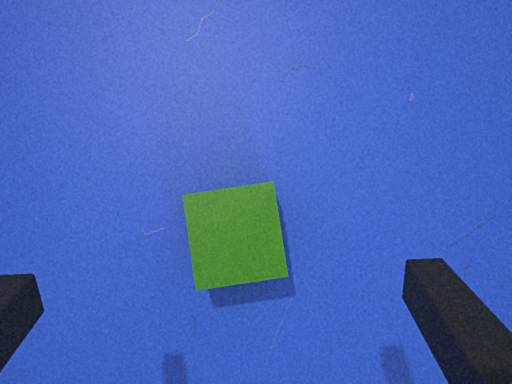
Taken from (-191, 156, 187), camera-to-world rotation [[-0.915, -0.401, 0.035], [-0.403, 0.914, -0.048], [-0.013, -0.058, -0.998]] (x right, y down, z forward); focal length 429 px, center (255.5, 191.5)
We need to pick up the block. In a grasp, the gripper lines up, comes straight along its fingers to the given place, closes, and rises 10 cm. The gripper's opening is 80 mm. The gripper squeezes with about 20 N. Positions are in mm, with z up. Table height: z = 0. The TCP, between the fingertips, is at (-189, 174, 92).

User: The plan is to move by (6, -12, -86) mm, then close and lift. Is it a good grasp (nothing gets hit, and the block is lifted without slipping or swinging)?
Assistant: Yes

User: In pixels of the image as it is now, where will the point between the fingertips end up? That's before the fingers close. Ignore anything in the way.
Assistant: (238, 220)

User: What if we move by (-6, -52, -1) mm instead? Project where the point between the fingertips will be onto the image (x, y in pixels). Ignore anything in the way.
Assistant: (339, 83)

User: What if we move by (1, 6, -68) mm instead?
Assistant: (229, 272)
